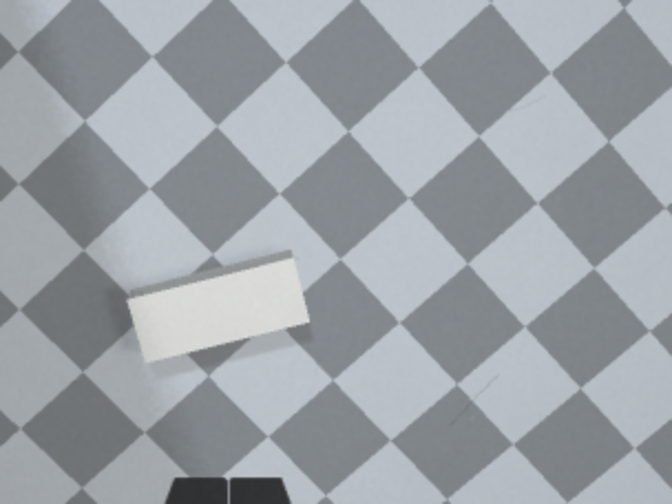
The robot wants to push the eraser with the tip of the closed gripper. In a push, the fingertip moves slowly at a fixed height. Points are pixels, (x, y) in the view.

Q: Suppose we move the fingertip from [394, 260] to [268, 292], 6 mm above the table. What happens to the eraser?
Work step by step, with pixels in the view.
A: In the view, it goes mostly left.
The center of mass is at [218, 305].
The push's line passes through the center of mass.
Pushing left, through the center of mass, slides it with almost no turn.
Answer: It slides along with almost no turn.
